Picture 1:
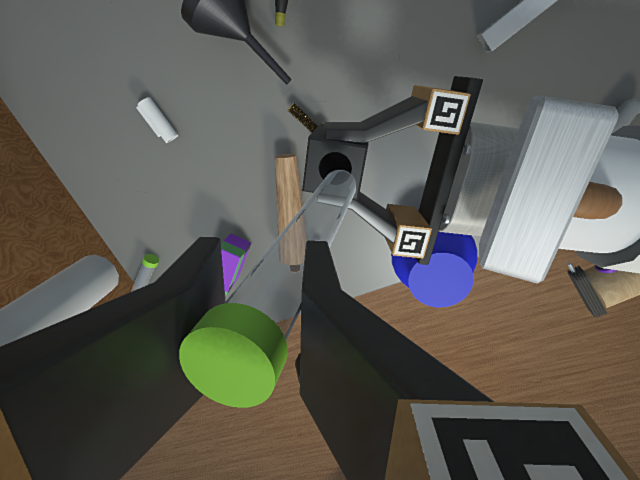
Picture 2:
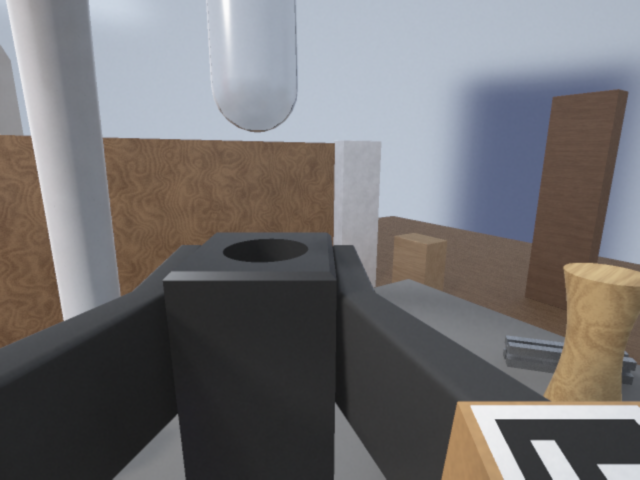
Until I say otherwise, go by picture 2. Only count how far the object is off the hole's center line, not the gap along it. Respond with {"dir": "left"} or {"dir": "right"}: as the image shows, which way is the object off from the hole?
{"dir": "left"}

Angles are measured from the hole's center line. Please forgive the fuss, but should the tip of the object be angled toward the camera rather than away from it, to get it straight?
No

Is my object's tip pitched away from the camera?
No.

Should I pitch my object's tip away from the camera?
Yes.

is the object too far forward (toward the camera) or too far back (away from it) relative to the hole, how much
too far forward, 4.7 mm

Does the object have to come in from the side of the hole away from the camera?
No
